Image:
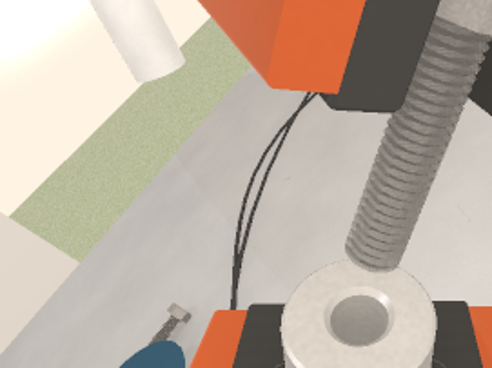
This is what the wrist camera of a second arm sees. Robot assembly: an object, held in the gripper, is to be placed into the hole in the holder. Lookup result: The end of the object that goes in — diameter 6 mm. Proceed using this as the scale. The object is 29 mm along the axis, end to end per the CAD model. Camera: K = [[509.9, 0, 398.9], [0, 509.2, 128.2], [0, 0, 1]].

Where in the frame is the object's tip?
x=372, y=253

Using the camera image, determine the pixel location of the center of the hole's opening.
x=359, y=314

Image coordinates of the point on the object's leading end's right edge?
x=399, y=259

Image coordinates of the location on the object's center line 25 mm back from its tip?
x=463, y=15

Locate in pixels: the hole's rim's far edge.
x=360, y=290

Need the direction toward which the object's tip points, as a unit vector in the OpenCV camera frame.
[-0.31, 0.86, 0.40]

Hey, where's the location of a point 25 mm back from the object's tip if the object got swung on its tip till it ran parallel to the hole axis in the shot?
x=379, y=13

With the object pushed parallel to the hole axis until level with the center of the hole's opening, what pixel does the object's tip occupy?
x=370, y=311

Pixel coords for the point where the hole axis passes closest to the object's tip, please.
x=360, y=256

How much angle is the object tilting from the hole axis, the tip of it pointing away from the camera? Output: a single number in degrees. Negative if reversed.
-8

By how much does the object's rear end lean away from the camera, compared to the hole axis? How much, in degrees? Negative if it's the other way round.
8

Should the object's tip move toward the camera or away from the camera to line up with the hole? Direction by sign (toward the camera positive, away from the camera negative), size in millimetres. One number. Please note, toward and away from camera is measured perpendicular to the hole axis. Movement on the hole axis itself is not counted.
0.5

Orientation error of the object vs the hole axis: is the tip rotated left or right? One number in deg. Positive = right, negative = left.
-16

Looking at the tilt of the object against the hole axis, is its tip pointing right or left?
Left

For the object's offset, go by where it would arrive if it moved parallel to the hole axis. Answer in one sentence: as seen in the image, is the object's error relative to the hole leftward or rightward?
Its error is rightward.

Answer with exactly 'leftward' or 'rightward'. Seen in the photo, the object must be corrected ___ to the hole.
leftward
